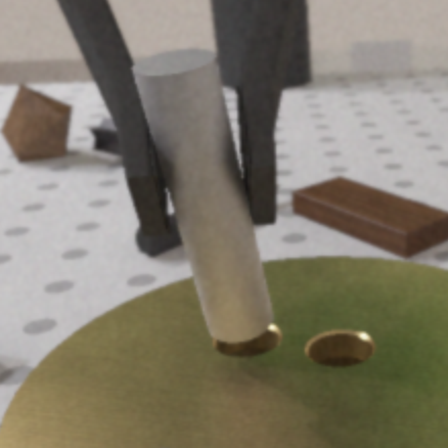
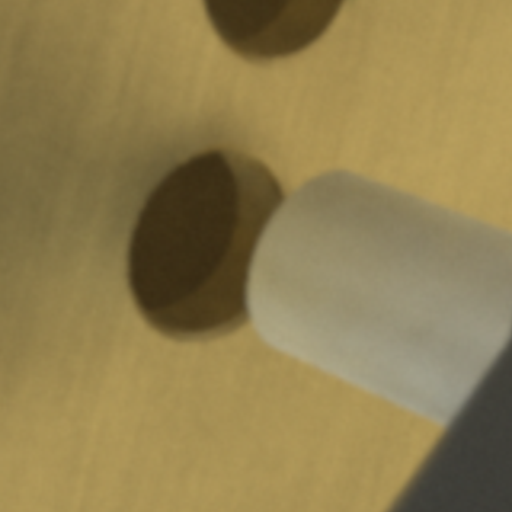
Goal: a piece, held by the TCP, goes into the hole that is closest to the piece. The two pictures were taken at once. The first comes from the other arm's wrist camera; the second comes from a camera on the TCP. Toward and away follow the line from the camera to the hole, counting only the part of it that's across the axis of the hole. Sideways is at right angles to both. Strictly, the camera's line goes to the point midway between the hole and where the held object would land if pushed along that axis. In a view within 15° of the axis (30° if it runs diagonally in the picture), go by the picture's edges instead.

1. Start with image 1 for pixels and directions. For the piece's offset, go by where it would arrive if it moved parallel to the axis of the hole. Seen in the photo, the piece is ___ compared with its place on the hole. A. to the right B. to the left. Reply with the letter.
B

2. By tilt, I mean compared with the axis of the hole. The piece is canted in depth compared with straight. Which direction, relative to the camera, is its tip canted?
Away from the camera

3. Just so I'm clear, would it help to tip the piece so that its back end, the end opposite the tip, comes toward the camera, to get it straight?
No

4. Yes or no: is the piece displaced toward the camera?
Yes

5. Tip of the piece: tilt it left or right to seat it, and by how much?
Left by 6°

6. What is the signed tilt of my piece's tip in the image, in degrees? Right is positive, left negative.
6°

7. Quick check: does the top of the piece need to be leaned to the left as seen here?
No.
